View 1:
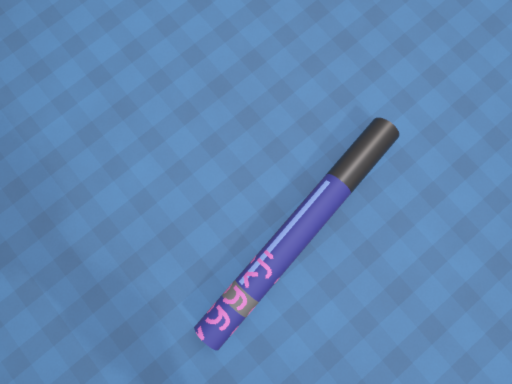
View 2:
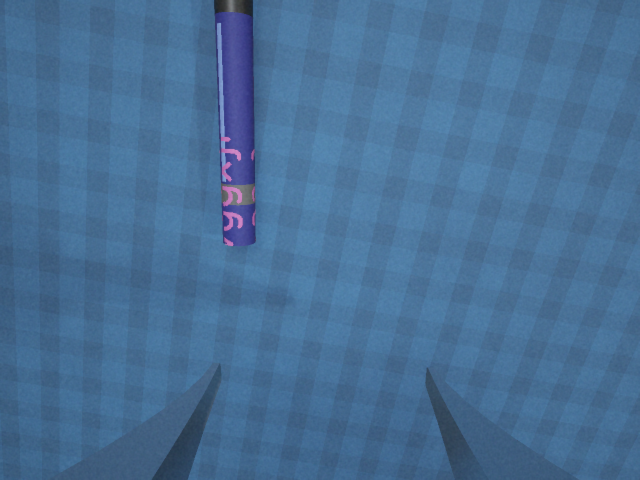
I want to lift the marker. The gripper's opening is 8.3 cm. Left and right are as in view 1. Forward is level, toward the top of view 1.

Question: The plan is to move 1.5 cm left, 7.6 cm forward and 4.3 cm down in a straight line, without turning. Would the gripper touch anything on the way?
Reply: No
